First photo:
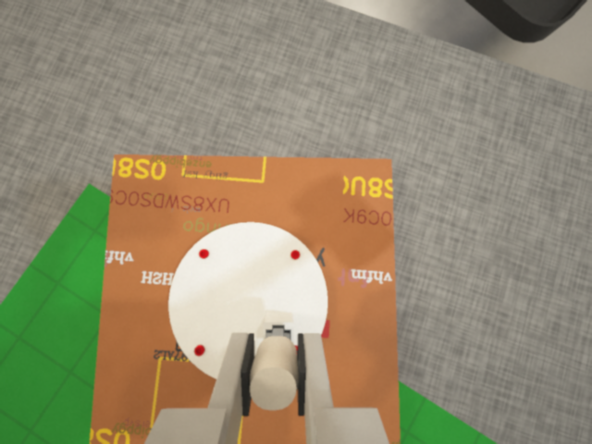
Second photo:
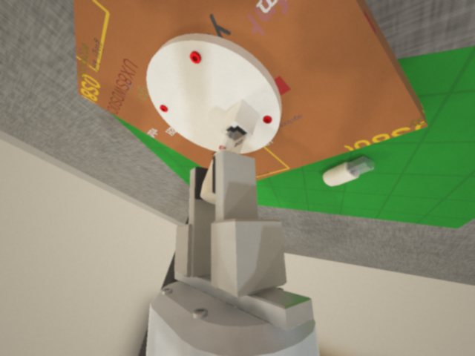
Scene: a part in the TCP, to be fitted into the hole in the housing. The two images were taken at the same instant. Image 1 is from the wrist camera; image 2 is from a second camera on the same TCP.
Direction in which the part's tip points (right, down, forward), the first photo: [-0.02, 0.10, 0.99]
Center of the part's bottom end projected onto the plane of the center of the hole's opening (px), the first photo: [278, 337]
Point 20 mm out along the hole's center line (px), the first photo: [276, 355]
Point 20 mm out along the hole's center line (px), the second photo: [226, 160]
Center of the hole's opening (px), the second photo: [236, 133]
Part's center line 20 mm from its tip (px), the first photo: [276, 358]
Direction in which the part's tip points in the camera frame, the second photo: [0.26, -0.85, 0.46]
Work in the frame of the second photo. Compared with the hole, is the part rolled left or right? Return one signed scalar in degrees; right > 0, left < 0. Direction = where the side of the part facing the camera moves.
0.0
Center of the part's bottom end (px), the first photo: [278, 340]
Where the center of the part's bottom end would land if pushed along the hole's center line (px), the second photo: [236, 133]
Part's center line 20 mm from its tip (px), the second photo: [225, 164]
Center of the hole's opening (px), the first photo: [278, 337]
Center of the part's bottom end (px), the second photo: [235, 137]
